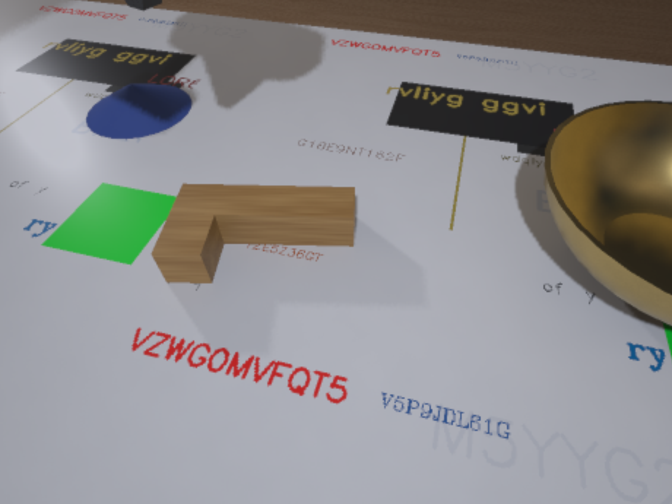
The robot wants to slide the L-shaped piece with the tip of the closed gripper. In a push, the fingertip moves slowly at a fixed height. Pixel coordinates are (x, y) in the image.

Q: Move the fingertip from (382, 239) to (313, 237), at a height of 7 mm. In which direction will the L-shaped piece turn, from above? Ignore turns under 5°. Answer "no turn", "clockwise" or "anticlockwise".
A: no turn
